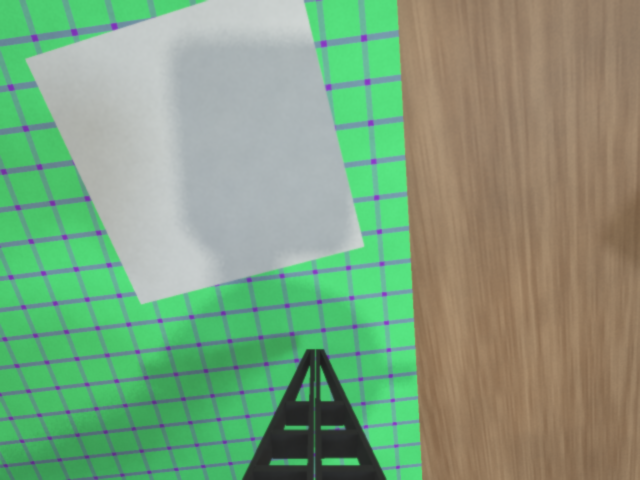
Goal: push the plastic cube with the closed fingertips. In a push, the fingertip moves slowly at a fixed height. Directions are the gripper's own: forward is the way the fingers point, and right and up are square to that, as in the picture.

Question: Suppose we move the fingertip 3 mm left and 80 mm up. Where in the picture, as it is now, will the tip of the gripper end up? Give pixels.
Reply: (307, 124)

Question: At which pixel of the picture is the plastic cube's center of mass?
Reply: (236, 152)

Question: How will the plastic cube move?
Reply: It slides, and turns counterclockwise by about 25° (seen from above).

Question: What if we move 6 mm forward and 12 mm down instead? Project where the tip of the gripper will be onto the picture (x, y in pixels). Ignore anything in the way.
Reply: (315, 373)

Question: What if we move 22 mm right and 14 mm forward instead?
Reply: (370, 335)

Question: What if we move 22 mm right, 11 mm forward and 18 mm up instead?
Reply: (373, 297)

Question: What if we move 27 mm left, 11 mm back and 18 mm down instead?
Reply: (236, 418)
